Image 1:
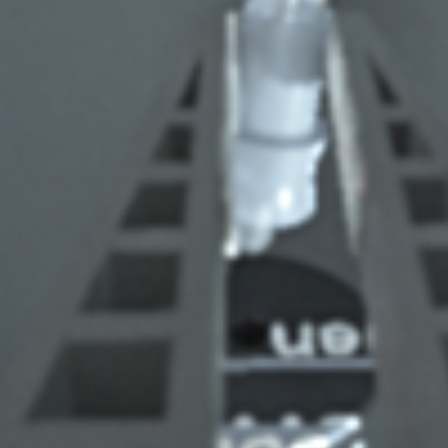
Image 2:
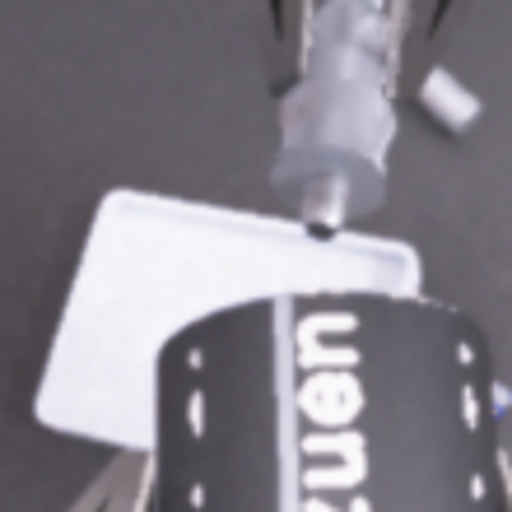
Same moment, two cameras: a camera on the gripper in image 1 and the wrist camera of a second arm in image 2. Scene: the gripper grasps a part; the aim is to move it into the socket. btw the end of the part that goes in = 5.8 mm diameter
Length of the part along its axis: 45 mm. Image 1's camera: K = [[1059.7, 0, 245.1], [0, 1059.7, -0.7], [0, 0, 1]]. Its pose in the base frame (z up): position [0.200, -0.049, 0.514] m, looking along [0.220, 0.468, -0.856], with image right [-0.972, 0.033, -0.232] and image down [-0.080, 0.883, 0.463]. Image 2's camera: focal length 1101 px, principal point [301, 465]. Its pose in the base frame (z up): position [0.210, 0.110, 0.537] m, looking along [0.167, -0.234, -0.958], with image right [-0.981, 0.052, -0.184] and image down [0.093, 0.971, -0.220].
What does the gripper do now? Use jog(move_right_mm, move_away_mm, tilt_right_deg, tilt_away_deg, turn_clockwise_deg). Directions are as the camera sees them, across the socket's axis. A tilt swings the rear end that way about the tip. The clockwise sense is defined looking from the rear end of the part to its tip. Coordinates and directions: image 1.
jog(0.0, 2.3, -10, -6, 0)
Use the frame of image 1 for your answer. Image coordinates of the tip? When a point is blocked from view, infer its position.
[247, 242]
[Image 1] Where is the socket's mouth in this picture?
[249, 332]
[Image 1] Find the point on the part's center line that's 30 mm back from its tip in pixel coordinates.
[284, 39]
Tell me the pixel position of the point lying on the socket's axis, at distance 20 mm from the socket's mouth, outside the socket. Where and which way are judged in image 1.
[247, 218]
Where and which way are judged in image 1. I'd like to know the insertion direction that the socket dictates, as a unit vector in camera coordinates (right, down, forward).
[0.02, 0.91, 0.42]
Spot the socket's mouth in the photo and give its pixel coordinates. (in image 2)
[326, 365]
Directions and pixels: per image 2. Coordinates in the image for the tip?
[321, 231]
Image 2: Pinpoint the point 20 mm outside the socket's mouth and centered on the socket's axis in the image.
[319, 224]
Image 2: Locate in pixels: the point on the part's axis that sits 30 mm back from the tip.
[347, 53]
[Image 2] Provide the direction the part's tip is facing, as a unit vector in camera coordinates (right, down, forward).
[-0.13, 0.91, -0.39]
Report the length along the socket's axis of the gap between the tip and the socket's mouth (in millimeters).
17.7 mm
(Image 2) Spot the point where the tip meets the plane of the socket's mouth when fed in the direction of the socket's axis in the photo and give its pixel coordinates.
[328, 358]
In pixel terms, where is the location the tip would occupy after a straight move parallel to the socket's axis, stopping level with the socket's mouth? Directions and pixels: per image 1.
[250, 343]
